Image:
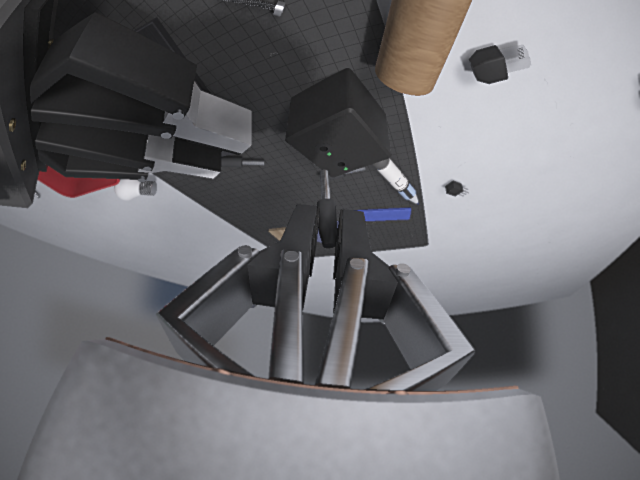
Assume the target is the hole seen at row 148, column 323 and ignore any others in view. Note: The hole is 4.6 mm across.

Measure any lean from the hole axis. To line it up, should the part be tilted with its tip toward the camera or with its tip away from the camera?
Tilt it 2° with its tip toward the camera.
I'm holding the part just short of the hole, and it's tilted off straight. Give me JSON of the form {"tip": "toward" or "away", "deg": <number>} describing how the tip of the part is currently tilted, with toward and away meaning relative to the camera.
{"tip": "away", "deg": 2}
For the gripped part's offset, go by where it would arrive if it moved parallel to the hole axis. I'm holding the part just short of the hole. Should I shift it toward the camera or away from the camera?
I should shift it away from the camera.
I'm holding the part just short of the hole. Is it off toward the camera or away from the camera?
It's off toward the camera.
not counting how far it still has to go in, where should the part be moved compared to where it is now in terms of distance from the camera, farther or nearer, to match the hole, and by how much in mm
farther, 9.1 mm
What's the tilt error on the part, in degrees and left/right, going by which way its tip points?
5° left
